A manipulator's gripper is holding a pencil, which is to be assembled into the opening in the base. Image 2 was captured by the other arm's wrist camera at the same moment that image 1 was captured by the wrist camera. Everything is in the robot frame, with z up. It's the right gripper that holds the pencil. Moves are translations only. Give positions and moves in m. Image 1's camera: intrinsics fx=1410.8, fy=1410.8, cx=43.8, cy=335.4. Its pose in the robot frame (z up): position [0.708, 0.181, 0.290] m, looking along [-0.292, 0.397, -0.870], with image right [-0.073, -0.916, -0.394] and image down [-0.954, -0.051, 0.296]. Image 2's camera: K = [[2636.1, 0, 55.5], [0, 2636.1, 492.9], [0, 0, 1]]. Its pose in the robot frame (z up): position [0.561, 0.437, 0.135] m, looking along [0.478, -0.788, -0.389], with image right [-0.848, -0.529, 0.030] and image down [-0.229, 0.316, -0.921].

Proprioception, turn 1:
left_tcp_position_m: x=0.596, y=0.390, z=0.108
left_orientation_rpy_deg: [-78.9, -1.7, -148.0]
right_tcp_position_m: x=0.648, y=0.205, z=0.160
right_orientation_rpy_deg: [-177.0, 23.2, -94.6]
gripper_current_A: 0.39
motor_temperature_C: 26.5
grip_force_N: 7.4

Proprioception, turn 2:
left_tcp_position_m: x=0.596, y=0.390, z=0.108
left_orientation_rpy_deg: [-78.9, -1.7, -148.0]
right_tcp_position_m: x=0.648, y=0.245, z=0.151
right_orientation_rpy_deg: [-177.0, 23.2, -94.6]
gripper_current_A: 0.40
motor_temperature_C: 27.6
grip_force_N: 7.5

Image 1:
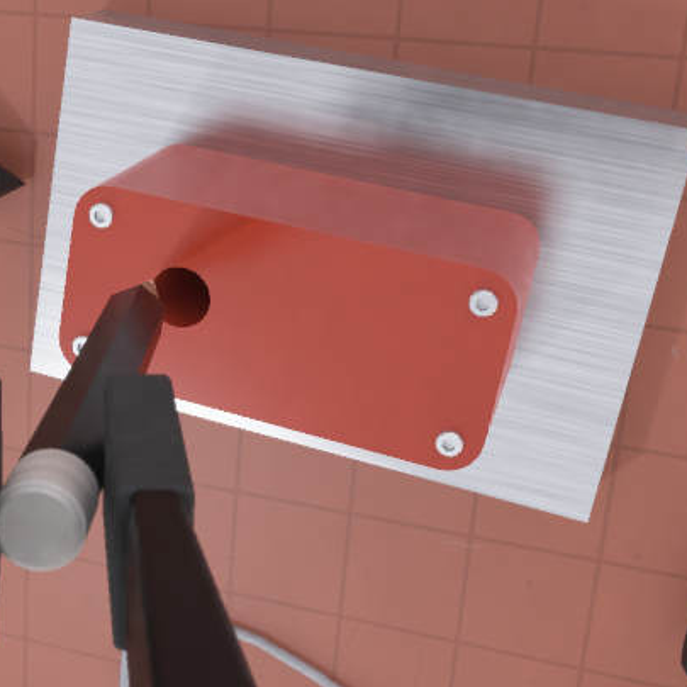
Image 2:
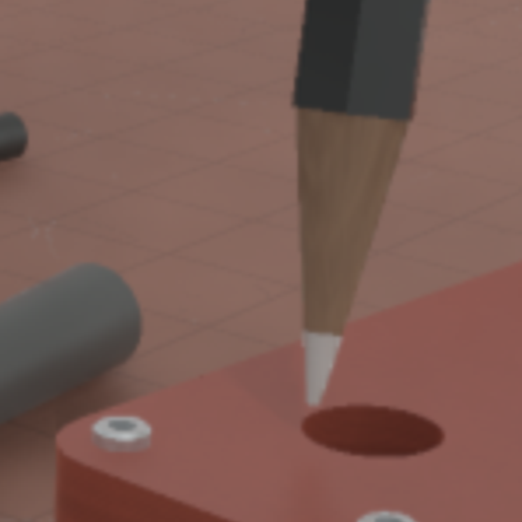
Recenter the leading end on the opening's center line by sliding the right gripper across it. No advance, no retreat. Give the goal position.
x=0.645, y=0.241, z=0.151

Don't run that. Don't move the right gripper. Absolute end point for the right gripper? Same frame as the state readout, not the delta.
x=0.648, y=0.245, z=0.151
